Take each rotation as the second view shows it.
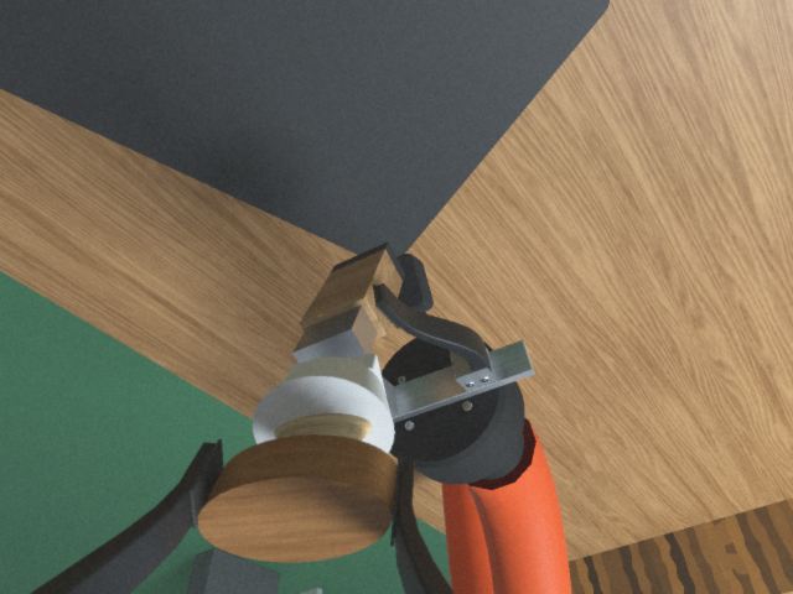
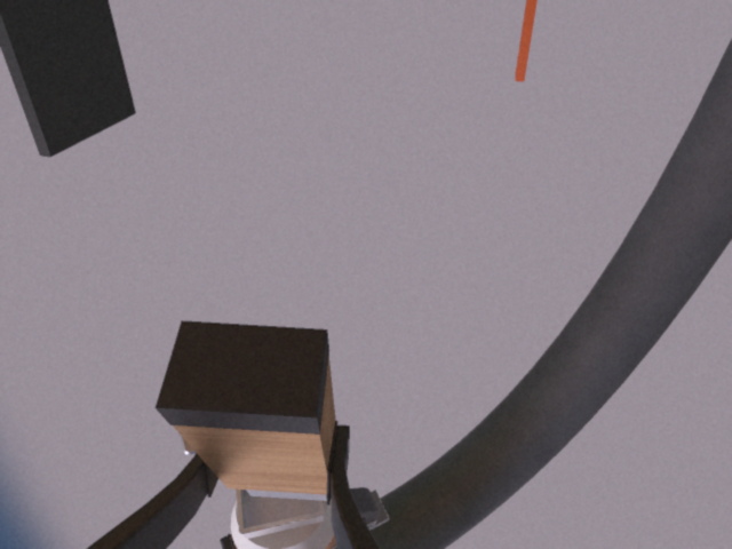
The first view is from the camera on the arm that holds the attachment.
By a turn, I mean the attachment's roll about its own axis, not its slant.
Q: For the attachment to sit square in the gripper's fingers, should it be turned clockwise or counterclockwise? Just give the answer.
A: counterclockwise

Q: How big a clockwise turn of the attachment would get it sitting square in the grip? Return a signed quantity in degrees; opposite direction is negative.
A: -14
